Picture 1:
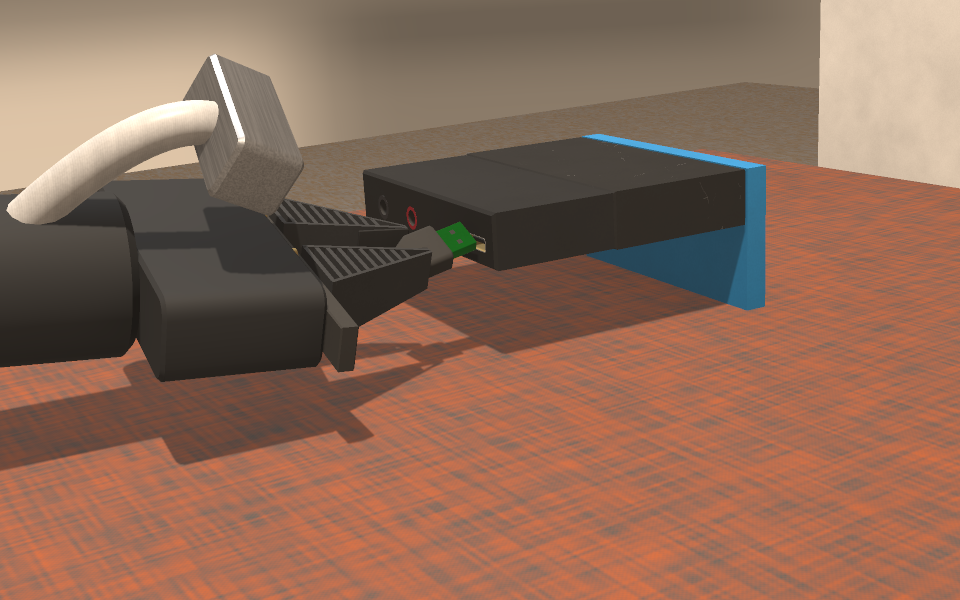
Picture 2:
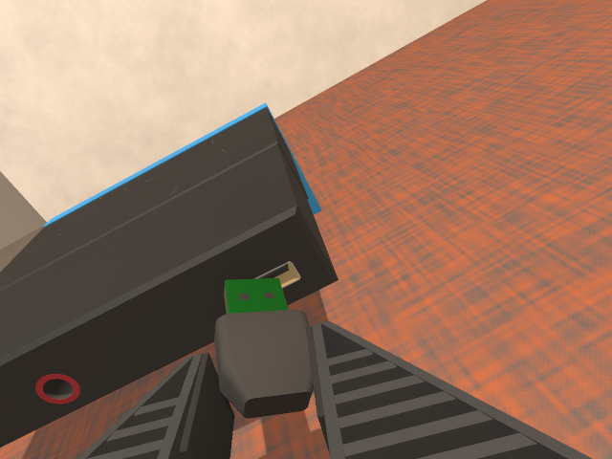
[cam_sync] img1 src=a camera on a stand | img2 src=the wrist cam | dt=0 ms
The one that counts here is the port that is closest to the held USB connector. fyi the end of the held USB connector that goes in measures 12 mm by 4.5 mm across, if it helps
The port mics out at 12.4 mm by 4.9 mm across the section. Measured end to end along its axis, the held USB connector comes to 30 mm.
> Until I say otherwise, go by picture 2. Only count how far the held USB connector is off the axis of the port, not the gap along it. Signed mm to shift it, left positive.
-4 mm
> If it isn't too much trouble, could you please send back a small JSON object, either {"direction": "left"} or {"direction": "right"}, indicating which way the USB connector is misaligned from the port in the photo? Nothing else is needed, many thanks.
{"direction": "left"}
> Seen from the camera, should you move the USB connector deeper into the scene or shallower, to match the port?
Deeper
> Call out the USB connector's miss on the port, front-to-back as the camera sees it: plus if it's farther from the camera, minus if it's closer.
-1 mm
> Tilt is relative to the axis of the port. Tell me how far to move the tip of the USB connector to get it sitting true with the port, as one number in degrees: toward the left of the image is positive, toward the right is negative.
-6°
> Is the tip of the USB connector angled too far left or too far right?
Too far left
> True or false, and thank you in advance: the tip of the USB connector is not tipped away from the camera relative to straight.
True
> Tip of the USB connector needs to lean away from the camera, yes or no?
Yes
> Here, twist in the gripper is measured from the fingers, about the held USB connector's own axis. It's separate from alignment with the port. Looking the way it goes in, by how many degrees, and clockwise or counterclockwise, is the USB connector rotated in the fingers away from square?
It's rotated 23° clockwise away from square.
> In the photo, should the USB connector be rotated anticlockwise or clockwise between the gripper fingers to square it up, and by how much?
It should be rotated 23° anticlockwise between the fingers.
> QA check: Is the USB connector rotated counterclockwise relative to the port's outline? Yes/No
No
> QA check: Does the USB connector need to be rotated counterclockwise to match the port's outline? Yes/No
Yes
